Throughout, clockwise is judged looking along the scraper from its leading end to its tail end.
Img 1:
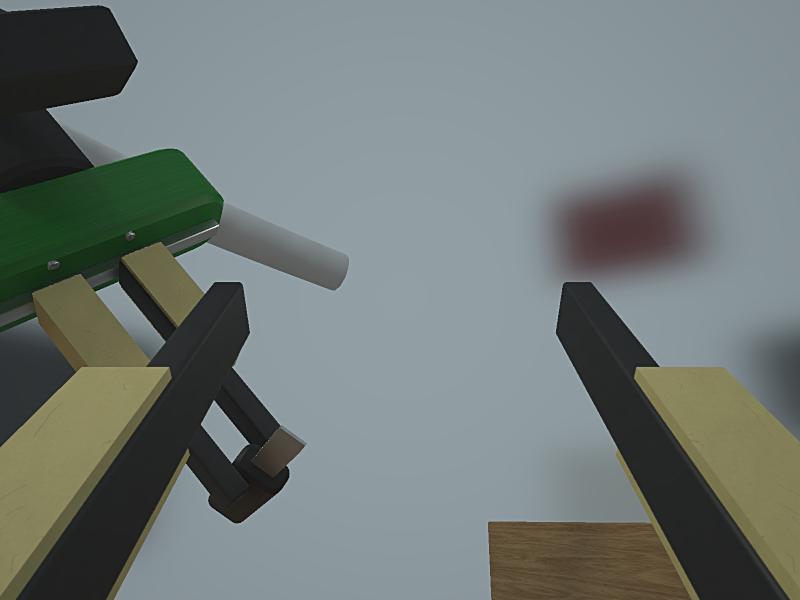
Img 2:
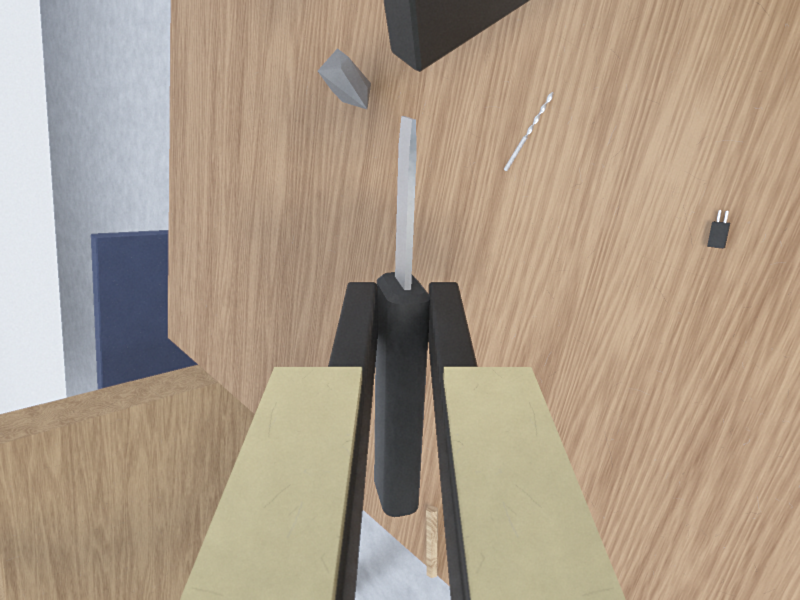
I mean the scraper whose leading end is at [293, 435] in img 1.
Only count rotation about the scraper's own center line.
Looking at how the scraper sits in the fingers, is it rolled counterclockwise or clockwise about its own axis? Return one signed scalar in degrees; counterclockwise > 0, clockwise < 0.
15

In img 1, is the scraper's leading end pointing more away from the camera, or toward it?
Toward

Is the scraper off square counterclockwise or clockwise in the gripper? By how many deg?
Counterclockwise, 15°
